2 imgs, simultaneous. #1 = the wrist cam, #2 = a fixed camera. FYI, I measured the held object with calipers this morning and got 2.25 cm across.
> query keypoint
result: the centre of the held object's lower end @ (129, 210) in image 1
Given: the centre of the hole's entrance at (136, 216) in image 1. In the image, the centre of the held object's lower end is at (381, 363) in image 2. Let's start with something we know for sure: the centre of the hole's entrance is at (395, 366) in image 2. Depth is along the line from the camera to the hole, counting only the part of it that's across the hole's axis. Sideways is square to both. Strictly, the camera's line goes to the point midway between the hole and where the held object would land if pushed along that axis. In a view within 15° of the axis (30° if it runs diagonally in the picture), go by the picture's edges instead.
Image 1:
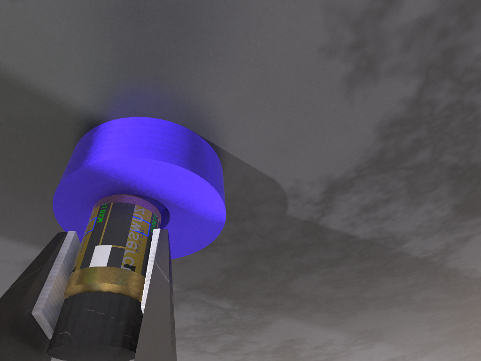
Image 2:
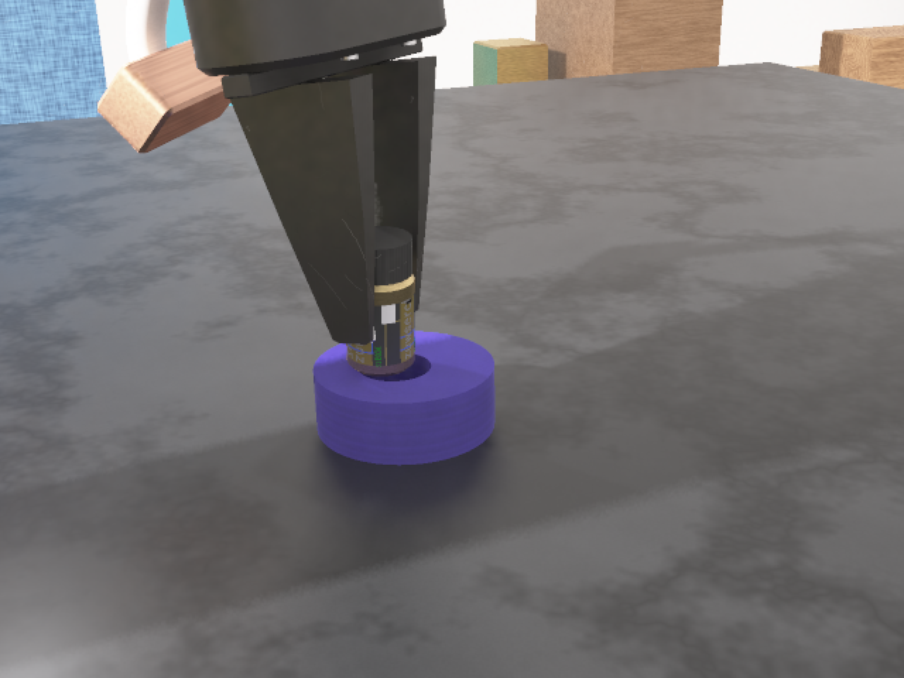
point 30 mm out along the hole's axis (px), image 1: (121, 297)
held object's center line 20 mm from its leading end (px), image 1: (116, 263)
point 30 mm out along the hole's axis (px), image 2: (391, 281)
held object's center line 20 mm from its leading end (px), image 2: (380, 308)
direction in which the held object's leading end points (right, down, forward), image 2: [-0.01, 0.90, 0.44]
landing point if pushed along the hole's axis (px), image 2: (381, 366)
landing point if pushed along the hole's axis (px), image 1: (129, 208)

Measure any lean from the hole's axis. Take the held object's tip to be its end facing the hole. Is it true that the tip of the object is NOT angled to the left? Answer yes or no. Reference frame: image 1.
yes

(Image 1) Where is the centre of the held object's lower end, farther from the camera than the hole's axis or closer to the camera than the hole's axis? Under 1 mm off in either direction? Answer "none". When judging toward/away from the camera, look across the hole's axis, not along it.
closer

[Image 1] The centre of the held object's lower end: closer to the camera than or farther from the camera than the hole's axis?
closer

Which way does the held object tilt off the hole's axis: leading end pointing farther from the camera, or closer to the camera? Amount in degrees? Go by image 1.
4 degrees closer

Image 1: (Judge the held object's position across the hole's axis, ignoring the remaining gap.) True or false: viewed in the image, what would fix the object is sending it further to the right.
True

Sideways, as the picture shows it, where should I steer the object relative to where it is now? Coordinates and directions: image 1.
Further right
